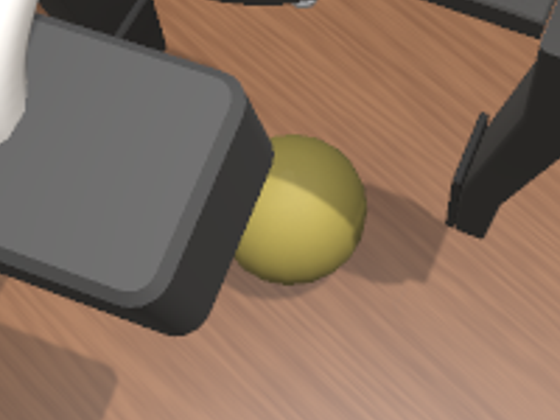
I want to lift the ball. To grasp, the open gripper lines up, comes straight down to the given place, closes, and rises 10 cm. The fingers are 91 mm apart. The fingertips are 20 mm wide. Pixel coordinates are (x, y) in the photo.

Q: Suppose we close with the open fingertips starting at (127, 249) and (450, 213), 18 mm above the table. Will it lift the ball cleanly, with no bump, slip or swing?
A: Yes
